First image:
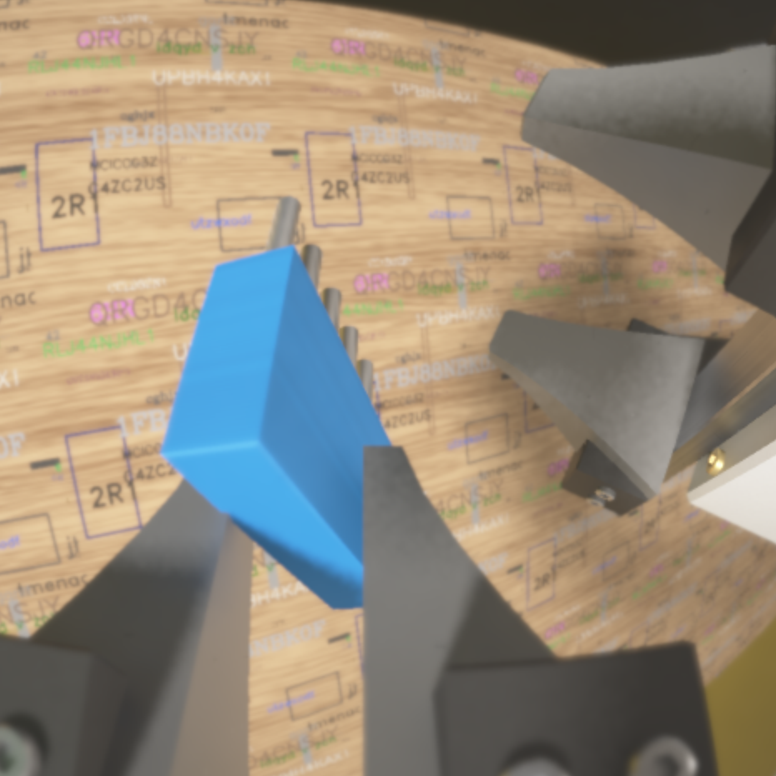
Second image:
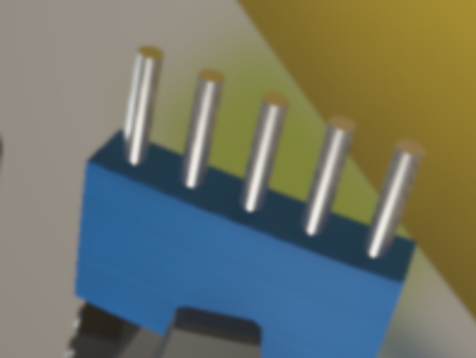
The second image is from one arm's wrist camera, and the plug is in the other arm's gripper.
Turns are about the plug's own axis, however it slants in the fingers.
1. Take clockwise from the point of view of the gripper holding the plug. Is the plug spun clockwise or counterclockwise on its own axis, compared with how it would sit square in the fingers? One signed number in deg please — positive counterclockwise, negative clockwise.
17

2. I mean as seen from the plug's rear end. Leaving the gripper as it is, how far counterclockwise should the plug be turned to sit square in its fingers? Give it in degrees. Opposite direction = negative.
-17

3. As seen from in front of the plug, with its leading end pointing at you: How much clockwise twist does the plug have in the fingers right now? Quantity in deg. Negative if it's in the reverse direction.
17
